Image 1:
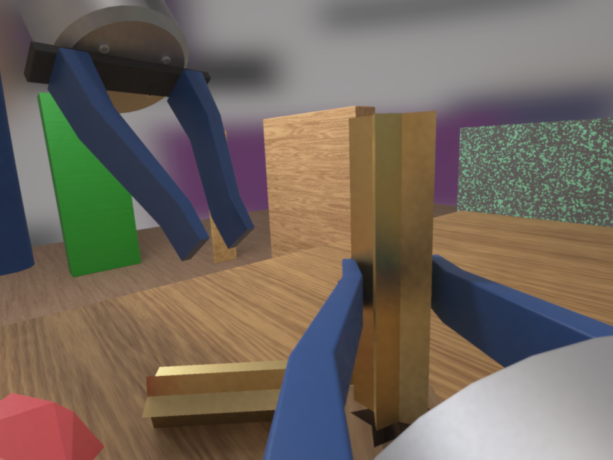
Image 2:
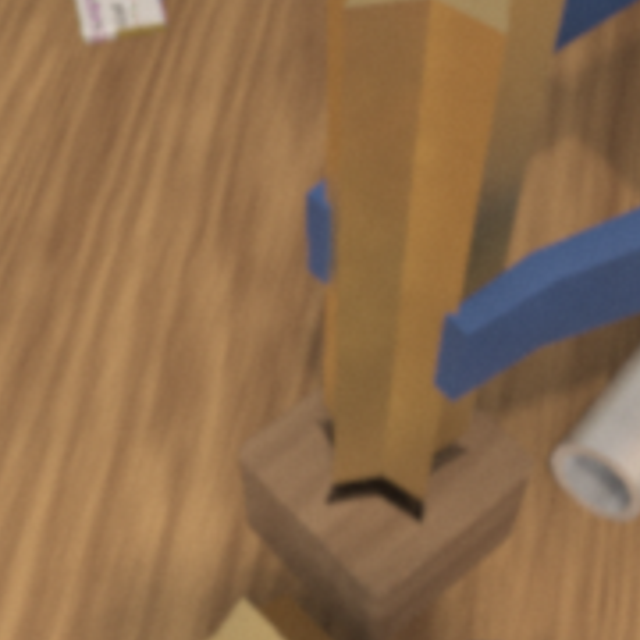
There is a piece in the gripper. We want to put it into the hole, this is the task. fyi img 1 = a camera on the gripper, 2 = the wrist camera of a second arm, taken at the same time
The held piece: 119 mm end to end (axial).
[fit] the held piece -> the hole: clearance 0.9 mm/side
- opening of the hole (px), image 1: (393, 419)
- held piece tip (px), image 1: (393, 406)
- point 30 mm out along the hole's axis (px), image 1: (393, 356)
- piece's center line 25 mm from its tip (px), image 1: (393, 352)
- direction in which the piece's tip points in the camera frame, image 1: [0.04, 0.98, 0.21]
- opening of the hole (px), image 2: (387, 456)
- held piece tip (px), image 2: (390, 438)
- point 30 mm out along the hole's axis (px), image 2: (395, 380)
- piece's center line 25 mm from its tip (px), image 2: (398, 372)
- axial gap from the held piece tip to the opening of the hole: 7.0 mm
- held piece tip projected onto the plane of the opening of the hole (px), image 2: (389, 454)
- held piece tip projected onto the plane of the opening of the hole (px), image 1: (393, 420)
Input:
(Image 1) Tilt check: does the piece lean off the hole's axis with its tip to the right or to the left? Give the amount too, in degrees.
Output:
0.0 deg
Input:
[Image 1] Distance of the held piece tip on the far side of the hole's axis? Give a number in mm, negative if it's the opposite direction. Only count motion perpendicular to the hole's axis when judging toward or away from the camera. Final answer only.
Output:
-0.7
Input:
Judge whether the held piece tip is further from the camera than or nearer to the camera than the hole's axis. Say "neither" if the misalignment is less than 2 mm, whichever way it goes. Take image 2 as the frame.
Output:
neither
